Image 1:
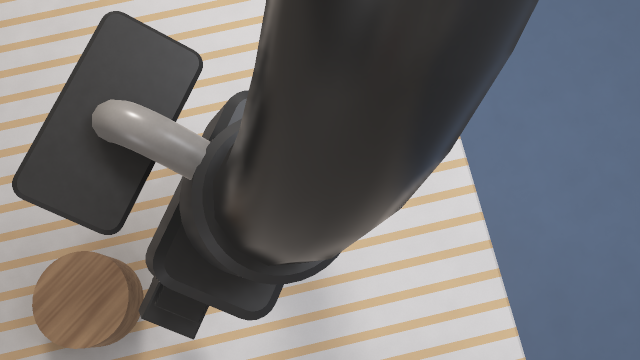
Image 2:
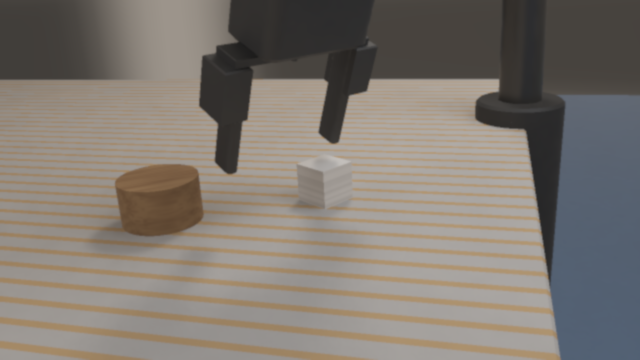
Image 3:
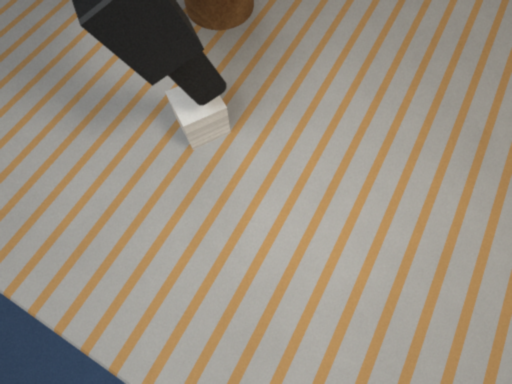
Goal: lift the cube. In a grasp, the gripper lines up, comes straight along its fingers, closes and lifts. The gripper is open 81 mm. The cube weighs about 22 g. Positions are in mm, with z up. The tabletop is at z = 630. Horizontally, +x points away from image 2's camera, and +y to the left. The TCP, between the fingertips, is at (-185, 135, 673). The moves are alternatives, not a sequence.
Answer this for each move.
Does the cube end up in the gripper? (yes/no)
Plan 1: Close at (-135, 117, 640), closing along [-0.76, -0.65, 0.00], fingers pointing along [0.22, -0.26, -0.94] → no
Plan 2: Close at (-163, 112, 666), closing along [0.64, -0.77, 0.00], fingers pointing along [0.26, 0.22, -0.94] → no
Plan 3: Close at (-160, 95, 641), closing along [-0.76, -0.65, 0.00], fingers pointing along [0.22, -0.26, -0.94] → yes
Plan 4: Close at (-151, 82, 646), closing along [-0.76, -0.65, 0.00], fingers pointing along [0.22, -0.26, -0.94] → no
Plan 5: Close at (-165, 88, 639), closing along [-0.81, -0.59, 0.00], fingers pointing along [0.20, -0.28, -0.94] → yes
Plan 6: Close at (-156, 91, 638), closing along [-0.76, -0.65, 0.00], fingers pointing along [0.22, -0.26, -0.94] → yes
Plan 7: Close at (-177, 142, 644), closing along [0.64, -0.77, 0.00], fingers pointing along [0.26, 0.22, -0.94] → no
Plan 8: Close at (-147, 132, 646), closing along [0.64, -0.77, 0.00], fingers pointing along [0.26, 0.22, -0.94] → no
